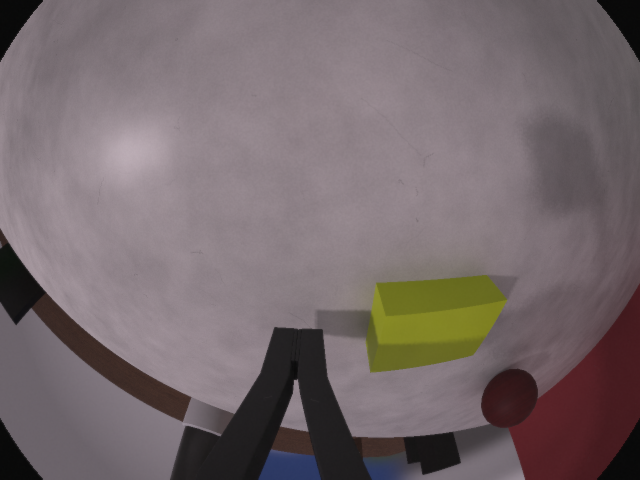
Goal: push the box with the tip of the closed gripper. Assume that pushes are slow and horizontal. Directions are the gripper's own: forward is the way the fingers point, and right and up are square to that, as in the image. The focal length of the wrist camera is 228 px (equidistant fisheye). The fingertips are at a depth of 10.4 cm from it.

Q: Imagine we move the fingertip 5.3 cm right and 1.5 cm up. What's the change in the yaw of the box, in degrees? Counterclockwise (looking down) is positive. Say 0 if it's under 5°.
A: -11

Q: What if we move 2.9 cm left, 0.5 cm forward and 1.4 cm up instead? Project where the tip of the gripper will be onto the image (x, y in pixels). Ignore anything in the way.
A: (239, 309)

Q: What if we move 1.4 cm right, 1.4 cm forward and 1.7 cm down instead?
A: (326, 339)

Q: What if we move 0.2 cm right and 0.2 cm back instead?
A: (303, 344)

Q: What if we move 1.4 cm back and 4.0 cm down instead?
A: (301, 397)

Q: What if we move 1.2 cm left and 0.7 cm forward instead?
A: (277, 329)

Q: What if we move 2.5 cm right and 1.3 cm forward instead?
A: (347, 322)
